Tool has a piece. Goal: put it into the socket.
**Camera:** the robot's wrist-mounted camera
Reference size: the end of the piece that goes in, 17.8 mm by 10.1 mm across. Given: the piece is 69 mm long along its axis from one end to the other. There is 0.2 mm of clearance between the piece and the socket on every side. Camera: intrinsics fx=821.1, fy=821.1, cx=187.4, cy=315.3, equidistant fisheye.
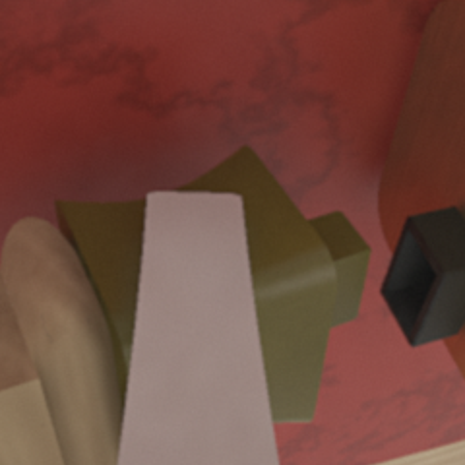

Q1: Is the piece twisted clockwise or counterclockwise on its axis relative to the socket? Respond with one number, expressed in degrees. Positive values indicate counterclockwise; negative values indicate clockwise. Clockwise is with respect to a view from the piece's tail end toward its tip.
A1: 5
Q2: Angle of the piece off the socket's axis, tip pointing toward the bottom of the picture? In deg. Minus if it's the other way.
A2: -5
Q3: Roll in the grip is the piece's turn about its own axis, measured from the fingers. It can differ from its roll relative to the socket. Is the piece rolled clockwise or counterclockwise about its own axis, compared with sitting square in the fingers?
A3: counterclockwise
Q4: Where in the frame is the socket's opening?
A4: [409, 284]
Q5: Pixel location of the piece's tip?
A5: [350, 265]
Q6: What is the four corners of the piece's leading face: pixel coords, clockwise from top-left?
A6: [342, 211], [371, 249], [357, 315], [331, 279]
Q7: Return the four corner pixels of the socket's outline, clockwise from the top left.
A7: [408, 229], [436, 275], [409, 336], [384, 292]
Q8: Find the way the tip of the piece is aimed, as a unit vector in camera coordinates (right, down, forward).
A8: [0.92, -0.31, 0.23]
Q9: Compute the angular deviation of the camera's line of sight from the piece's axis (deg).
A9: 65°
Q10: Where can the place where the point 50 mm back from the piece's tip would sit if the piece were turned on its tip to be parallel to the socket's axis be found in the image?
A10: [65, 334]
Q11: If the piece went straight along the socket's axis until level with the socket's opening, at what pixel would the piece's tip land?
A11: [404, 252]
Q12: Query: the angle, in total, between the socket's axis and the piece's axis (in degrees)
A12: 5°
